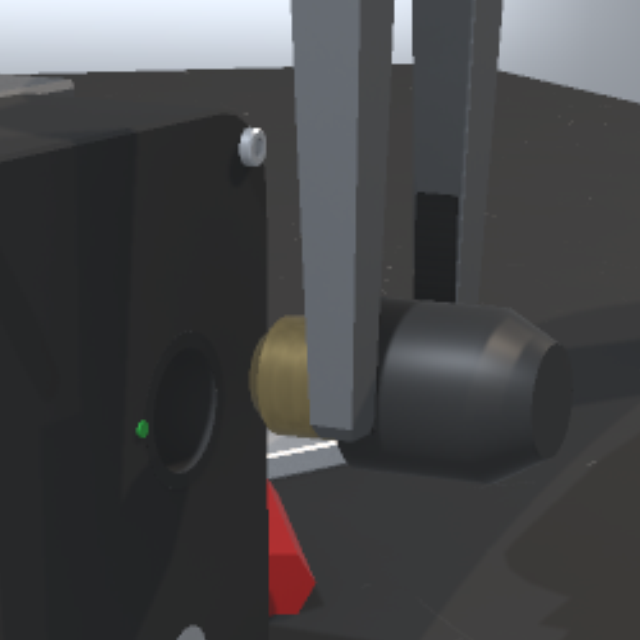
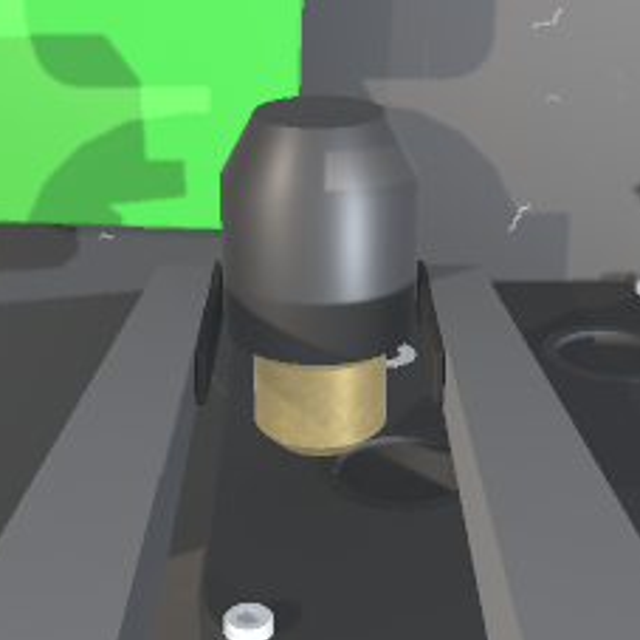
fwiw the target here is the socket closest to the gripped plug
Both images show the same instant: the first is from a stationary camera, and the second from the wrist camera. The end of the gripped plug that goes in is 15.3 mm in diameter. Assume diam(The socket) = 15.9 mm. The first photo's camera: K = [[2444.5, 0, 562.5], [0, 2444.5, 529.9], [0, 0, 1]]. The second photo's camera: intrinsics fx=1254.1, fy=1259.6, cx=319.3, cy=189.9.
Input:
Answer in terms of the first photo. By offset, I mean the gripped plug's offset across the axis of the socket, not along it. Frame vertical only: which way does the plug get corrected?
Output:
Toward the bottom
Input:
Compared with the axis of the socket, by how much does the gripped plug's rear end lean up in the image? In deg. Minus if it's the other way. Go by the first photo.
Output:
1
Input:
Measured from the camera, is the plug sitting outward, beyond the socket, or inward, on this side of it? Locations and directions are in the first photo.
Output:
Outward
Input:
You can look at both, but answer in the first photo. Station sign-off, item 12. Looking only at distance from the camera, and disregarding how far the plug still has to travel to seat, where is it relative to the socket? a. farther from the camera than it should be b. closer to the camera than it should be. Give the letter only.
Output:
a
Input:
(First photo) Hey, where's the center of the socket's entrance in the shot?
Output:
(185, 410)
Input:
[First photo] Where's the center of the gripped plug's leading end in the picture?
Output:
(269, 374)
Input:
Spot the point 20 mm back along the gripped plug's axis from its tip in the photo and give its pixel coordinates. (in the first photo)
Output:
(412, 387)
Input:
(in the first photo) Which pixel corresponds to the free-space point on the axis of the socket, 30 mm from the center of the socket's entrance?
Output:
(403, 438)
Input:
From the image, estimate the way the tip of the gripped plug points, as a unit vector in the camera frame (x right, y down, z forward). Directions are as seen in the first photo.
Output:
[-0.94, -0.11, 0.34]
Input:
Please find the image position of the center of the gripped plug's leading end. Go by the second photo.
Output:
(320, 432)
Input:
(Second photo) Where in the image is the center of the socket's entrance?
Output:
(401, 468)
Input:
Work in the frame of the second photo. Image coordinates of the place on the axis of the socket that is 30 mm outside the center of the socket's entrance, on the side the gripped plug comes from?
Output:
(406, 233)
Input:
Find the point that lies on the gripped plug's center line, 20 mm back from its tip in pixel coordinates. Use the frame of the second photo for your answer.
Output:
(319, 273)
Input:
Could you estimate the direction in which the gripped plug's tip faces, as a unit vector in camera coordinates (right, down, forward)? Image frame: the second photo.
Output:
[0.01, 0.95, 0.31]
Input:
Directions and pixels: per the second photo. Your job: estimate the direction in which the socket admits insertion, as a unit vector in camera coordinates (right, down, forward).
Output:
[0.00, 0.96, 0.29]
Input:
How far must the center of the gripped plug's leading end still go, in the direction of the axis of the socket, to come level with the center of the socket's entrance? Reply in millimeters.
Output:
6.6 mm
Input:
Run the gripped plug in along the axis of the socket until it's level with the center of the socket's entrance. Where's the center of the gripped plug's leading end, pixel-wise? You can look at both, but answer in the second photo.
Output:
(320, 483)
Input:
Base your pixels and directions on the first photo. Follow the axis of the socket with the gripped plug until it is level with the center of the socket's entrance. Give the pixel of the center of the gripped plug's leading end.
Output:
(222, 368)
